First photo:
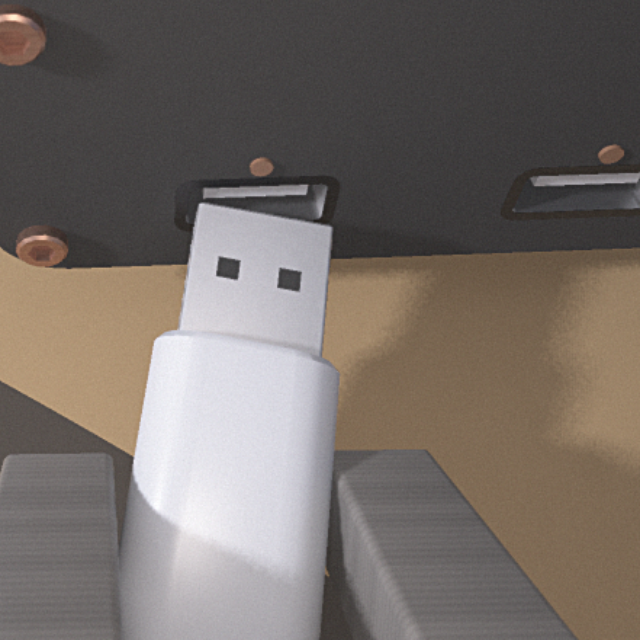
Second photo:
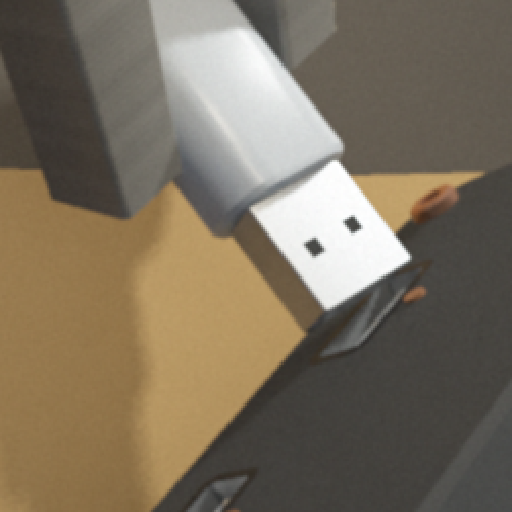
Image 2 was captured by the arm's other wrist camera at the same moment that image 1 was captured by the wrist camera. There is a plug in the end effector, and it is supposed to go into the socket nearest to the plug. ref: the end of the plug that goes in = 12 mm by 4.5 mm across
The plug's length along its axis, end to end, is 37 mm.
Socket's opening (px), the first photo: (255, 204)
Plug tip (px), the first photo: (262, 221)
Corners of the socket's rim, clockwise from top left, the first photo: (188, 188), (328, 183), (320, 219), (186, 224)
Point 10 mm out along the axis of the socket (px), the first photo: (272, 296)
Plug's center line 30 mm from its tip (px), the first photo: (216, 589)
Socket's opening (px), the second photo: (372, 312)
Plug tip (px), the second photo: (358, 297)
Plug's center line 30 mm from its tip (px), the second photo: (168, 45)
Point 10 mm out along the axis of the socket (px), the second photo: (313, 224)
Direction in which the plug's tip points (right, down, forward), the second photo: [0.58, 0.81, -0.09]
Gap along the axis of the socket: 0.0020 m
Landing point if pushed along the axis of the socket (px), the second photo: (370, 314)
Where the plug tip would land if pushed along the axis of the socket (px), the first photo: (259, 204)
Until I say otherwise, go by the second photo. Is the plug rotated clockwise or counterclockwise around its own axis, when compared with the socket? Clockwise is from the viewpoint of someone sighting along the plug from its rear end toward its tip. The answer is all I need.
Clockwise
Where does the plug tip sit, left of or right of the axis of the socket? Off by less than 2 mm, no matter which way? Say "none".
none
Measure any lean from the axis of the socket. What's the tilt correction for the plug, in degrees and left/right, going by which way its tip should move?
3.4° left
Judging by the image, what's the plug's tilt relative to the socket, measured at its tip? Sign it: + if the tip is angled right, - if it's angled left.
3.4°
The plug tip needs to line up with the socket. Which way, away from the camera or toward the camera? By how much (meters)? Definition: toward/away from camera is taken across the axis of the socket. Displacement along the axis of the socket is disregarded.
Away, 0.0002 m
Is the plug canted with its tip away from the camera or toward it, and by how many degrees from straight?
Tip toward the camera, 22.0°
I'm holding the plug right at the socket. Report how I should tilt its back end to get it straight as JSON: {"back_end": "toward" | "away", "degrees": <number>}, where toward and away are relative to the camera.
{"back_end": "toward", "degrees": 22.0}
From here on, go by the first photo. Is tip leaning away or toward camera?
toward
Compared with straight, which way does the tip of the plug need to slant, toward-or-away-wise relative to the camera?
Away from the camera
